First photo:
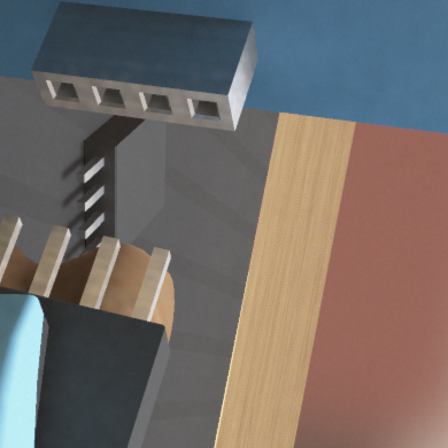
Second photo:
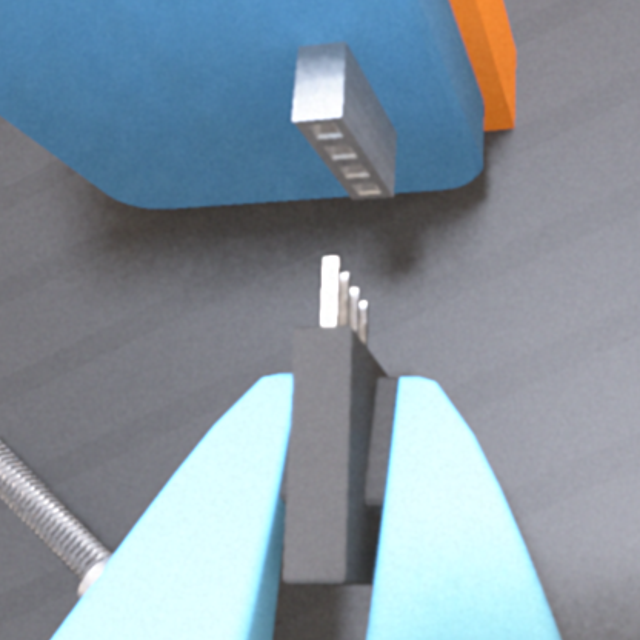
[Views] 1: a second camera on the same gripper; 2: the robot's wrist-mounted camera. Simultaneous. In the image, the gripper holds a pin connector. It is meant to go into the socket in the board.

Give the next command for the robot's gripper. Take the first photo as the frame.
Turn the pin connector 6° anticlockwise, as seen from its tail end. Shift the pin connector 0.9 mm nearer to the camera. Then push it straight in.
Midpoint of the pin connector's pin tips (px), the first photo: (86, 235)
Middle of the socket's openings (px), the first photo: (132, 100)
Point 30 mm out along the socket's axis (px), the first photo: (33, 363)
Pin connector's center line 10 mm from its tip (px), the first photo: (54, 327)
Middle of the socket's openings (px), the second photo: (347, 162)
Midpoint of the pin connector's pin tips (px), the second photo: (347, 283)
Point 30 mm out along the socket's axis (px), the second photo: (332, 404)
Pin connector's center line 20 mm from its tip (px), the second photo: (343, 453)
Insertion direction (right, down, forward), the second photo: [0.03, -0.97, 0.24]
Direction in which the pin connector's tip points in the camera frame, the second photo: [0.00, -0.97, 0.25]
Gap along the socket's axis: 15.6 mm
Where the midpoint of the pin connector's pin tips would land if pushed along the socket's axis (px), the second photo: (355, 161)
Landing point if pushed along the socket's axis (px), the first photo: (134, 107)
